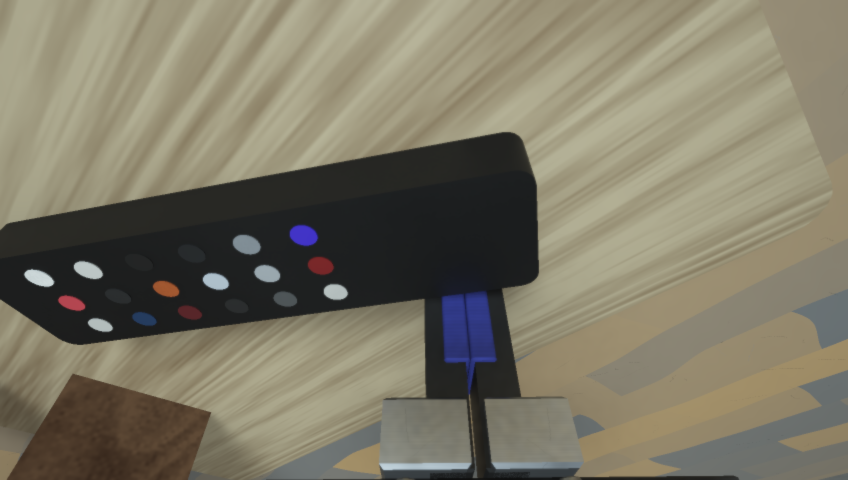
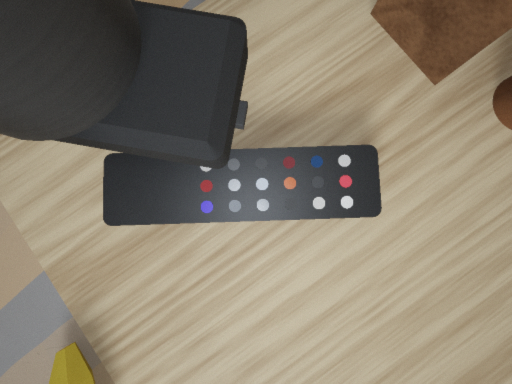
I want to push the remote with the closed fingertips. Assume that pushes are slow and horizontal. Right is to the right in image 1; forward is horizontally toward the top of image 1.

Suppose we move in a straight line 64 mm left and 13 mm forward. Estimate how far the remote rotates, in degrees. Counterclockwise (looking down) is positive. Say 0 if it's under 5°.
0
